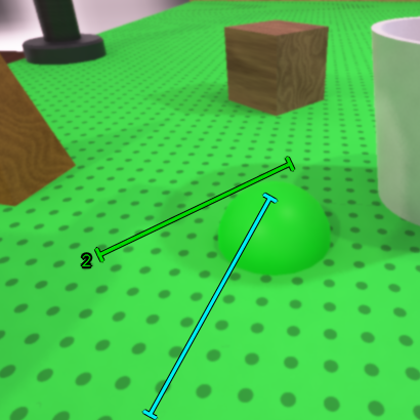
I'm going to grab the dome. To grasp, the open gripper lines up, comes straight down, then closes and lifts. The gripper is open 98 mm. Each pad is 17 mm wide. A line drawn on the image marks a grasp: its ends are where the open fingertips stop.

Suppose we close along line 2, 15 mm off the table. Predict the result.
A finger catches its edge, and pushes it aside.
